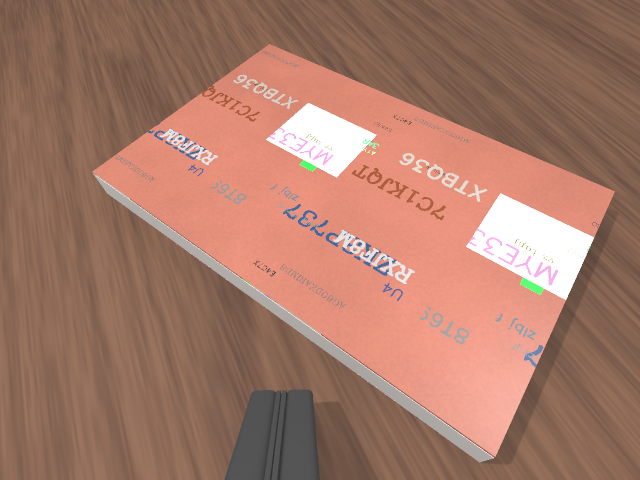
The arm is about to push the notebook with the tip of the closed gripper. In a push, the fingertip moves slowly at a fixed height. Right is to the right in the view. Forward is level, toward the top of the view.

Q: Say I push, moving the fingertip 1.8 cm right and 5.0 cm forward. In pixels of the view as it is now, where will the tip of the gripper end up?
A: [352, 228]

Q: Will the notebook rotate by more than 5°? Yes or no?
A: Yes

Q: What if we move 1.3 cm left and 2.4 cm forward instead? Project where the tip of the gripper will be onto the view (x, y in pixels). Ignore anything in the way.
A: [239, 312]

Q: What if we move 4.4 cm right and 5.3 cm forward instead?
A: [438, 218]
